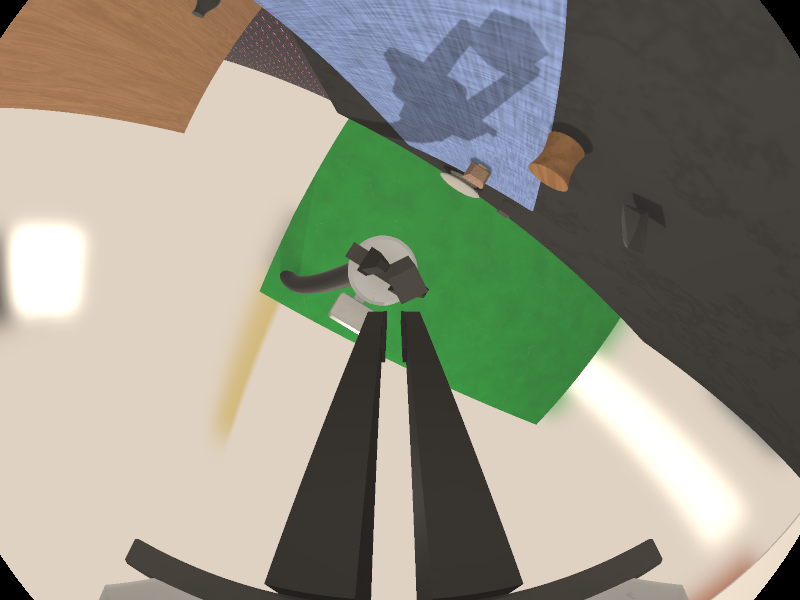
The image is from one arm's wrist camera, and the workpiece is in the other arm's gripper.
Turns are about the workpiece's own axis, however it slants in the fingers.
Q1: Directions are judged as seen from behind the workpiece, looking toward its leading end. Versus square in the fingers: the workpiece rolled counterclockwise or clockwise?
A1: Counterclockwise
